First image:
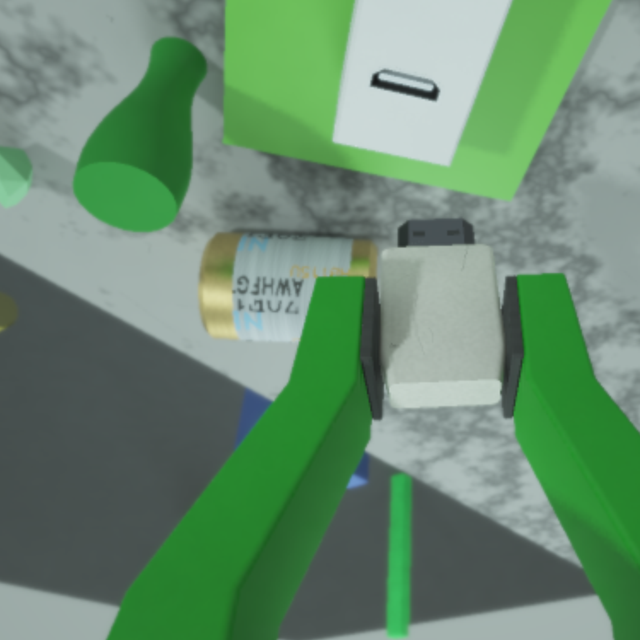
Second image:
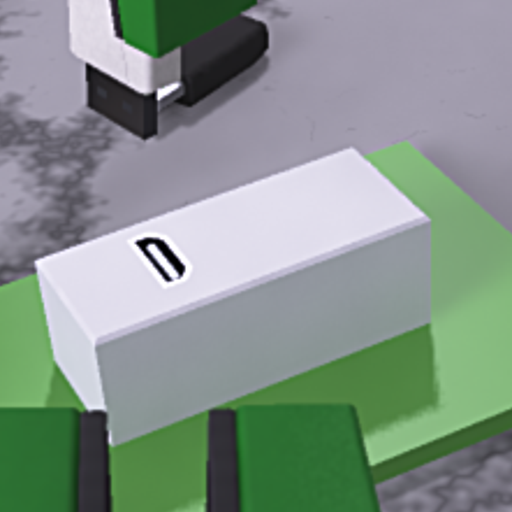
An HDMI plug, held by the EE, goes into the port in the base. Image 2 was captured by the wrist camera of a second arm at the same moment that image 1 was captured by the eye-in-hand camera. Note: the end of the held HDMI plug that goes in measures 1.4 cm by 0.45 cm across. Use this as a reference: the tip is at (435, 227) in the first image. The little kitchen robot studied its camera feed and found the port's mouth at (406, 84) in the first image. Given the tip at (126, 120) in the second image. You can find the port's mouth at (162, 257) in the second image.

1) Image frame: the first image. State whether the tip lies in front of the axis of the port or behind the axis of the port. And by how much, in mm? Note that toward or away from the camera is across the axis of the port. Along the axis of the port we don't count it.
Behind, 7 mm
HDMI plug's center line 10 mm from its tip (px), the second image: (125, 60)
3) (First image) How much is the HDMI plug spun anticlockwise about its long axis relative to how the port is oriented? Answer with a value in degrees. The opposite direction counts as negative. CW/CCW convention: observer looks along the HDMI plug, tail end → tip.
16
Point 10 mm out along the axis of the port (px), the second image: (156, 210)
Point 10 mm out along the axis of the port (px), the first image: (405, 114)
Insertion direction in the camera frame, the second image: [0.11, 0.71, 0.69]
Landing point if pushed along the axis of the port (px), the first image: (434, 114)
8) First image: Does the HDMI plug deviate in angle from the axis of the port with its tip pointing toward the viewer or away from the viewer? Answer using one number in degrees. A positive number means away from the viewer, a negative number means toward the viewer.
6
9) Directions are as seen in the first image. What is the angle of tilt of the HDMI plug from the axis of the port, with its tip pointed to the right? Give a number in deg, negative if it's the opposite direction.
-2
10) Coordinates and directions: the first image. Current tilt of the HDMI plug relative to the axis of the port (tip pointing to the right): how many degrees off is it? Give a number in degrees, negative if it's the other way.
-2
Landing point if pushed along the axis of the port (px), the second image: (150, 291)
